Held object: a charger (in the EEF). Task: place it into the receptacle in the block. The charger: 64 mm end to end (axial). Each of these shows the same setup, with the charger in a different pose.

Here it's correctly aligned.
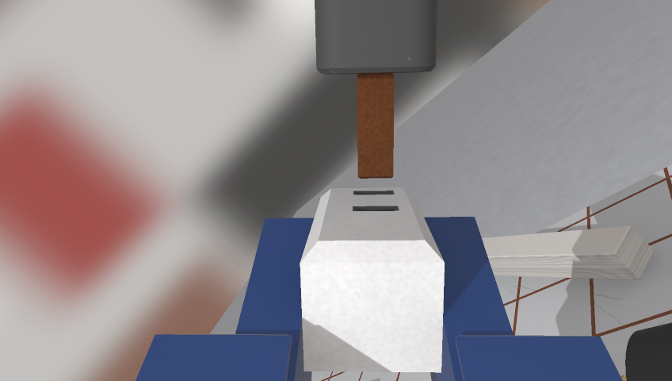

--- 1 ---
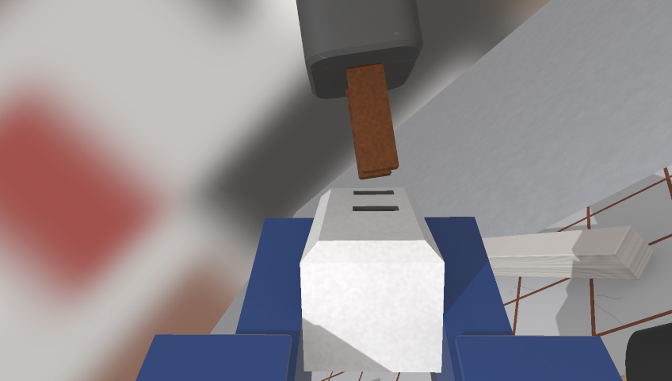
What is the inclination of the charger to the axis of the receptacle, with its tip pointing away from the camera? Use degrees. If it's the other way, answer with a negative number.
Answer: -15

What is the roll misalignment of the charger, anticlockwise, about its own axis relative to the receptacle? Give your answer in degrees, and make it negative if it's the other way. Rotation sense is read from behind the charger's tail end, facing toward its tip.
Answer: 3

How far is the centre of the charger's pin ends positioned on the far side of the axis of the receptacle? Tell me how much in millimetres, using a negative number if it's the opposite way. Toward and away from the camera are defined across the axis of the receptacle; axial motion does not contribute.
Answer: -5

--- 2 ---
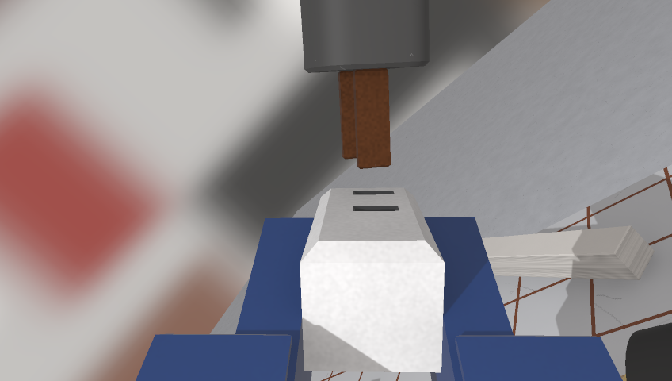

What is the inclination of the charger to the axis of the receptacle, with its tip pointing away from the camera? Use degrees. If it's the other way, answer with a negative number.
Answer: 0

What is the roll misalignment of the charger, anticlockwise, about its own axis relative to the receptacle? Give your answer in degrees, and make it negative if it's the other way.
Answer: 15

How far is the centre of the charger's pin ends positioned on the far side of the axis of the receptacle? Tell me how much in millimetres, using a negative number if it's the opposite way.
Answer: 6

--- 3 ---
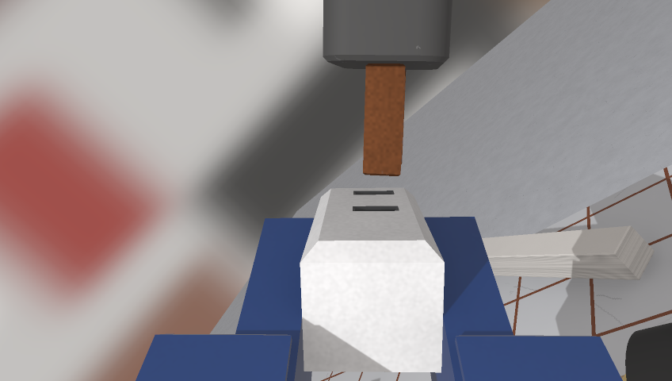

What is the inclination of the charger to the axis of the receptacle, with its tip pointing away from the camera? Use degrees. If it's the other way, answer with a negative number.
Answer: -2

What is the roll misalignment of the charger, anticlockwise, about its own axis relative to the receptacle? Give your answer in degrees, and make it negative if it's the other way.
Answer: -6

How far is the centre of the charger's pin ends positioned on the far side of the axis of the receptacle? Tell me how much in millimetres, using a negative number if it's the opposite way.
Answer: -5

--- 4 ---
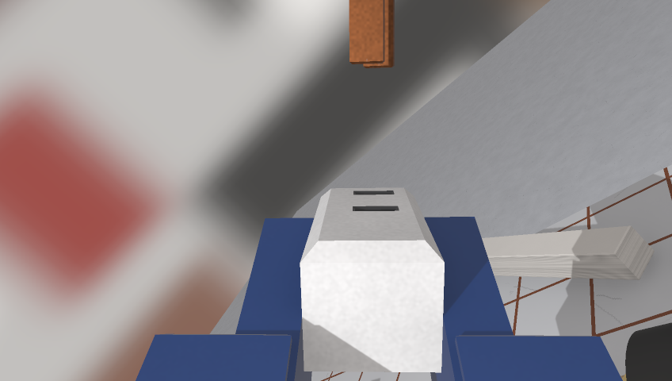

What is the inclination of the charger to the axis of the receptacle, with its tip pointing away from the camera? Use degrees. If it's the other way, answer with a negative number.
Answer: -3

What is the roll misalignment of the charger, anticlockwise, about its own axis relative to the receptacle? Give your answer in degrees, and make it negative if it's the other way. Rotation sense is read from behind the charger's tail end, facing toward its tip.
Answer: -12

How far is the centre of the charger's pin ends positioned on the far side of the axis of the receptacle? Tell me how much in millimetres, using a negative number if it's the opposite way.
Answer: 8
